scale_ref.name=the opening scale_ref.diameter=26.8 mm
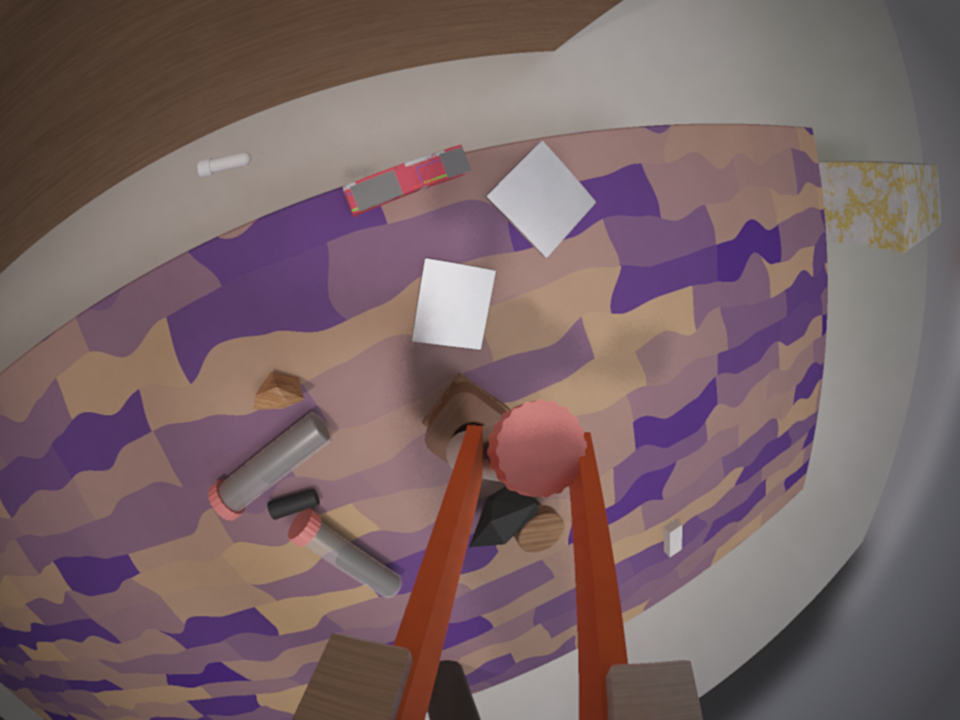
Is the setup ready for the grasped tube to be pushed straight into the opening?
Not yet. Tilt the grasped tube's rear end 13° left and 17° to the far side, pivoting on its tip. Move the grasped tube 3.5 mm right and 1.8 mm to the far side. Then slide it straight in.

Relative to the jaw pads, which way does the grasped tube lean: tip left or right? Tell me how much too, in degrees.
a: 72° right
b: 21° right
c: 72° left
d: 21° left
d
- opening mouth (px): (472, 442)
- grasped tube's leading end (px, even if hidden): (467, 453)
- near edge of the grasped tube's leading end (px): (464, 433)
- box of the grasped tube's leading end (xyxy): [448, 433, 486, 473]
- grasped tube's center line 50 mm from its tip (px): (491, 452)
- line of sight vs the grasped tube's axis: 13°
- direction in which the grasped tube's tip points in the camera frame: [-0.25, 0.20, 0.95]
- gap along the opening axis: 27.9 mm
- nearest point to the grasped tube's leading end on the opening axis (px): (474, 455)
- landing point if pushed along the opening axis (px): (467, 440)
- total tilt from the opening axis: 22°
